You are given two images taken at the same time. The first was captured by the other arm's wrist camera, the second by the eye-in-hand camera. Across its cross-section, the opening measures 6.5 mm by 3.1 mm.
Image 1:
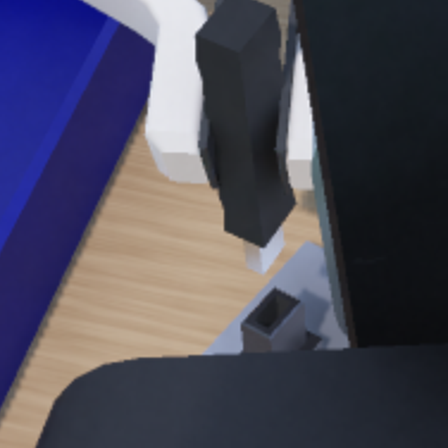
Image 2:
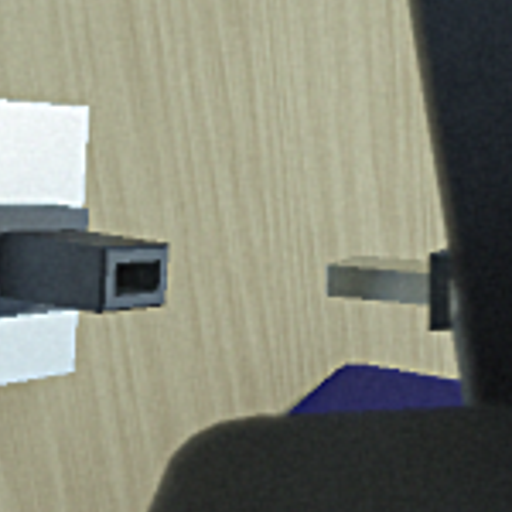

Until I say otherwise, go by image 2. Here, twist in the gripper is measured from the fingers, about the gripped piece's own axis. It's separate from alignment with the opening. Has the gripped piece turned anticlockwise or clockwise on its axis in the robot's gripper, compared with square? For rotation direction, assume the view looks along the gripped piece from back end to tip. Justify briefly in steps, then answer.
Across its tip, its midline runs from [340, 290] to [340, 259]
Square in the fingers, that would run from [343, 288] to [338, 261]
So it's rolled about 25° clockwise
=> clockwise
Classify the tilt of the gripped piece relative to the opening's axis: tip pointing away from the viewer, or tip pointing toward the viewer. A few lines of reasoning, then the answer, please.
Tip at [340, 275]
10 mm back along its center line: [445, 284]
If it were straight, that would be at [440, 290]
The difference has a component of 4.1 px away from the viewer
At about 4.94 px/mm, that's 4.1 / 4.94 = 0.8 mm
Its back end leans asin(0.8 / 10) = 5° that way, so its tip points toward the viewer
=> toward
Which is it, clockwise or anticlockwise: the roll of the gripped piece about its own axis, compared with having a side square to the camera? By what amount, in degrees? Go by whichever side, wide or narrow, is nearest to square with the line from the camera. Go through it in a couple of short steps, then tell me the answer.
Across its tip, its midline runs from [340, 290] to [340, 259]
Square to the camera, that would run from [339, 290] to [342, 259]
So it's rolled about 11° anticlockwise
=> 11° anticlockwise
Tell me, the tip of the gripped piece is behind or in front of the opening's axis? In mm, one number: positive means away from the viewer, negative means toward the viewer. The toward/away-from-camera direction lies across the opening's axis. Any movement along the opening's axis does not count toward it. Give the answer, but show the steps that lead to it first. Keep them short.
Image 2: tip at [340, 275], opening at [137, 277]
Image 1: tip at [265, 257], opening at [272, 311]
Let g be the gap along the axis, d the offset away from image 2's camera, and s the offset downward in image 2
s ≈ -3.1 mm
In image 2 it looks 16.9 mm out along the axis: 0.8 g + 0.6 d + 0.01 s = 16.9
In image 1 it looks 8.3 mm out along the axis: 0.62 g - 0.53 d + 0.58 s = 8.3
Solving: g = 18.9 mm, d = 3.0 mm
=> 3.0
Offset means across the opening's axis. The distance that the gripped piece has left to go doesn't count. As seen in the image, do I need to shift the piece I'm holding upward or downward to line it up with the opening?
downward
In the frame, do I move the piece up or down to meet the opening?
down
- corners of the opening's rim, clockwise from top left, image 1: [276, 294], [291, 302], [268, 328], [253, 320]
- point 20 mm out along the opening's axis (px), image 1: [265, 230]
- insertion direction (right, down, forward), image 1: [-0.08, 0.63, 0.77]
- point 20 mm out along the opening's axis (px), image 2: [329, 308]
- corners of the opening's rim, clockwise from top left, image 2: [115, 262], [161, 259], [159, 292], [113, 296]
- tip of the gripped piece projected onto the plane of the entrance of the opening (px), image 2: [164, 248]
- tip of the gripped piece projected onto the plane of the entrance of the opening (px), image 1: [272, 332]
